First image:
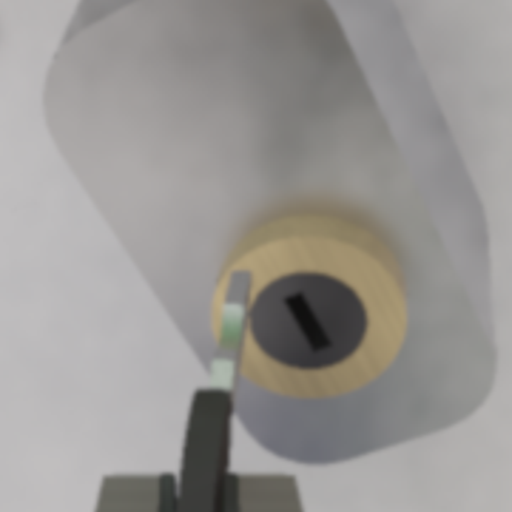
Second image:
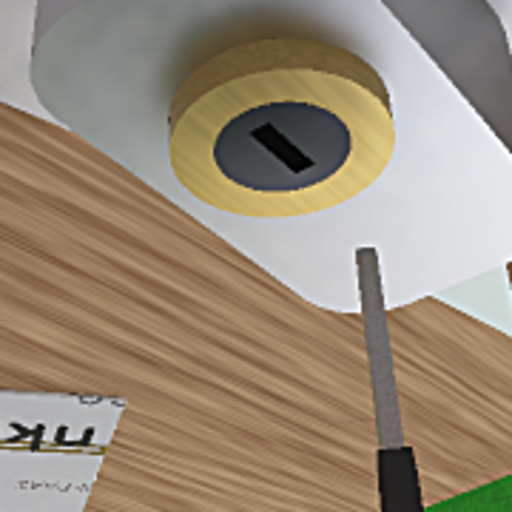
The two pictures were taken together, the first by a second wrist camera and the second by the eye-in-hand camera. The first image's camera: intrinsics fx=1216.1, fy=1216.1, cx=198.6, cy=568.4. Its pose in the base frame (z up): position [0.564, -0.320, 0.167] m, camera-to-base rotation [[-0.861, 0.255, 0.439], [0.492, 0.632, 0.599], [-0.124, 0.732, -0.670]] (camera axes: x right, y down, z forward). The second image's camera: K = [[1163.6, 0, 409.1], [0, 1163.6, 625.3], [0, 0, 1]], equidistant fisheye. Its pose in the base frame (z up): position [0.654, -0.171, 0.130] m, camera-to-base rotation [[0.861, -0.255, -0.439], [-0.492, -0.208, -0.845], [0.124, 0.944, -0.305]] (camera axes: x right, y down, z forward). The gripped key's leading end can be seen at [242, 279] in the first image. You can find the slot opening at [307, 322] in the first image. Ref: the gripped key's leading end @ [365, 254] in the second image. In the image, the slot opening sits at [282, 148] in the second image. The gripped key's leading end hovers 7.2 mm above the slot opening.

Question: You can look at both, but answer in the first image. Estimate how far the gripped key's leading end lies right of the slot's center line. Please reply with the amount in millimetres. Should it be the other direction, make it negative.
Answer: -8
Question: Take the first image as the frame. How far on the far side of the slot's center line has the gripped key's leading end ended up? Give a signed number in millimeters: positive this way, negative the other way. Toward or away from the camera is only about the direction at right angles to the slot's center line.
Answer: -10
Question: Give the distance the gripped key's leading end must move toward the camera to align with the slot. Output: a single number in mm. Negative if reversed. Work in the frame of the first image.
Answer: -10
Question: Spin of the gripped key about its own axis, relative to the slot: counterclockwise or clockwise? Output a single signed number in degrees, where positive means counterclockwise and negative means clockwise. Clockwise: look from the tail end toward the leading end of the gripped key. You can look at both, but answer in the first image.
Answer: -31
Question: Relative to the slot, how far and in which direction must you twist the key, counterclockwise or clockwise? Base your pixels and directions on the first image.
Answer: Twist it 31° counterclockwise.
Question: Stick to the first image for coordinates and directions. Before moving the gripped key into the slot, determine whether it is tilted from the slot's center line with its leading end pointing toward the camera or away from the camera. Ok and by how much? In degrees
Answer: 0°
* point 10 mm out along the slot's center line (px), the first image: [302, 376]
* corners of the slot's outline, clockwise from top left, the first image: [282, 298], [301, 290], [332, 345], [313, 352]
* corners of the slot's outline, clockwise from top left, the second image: [247, 132], [268, 121], [315, 163], [295, 174]
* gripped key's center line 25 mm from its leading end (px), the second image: [393, 467]
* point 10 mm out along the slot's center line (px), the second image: [289, 225]
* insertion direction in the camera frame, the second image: [-0.12, -0.94, 0.30]
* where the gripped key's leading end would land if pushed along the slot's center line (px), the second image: [358, 201]
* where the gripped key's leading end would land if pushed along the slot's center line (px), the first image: [248, 242]
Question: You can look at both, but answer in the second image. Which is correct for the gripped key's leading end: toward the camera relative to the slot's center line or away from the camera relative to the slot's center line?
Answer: away
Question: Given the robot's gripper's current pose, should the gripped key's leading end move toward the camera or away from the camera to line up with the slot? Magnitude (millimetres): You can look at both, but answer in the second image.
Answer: toward, 10 mm
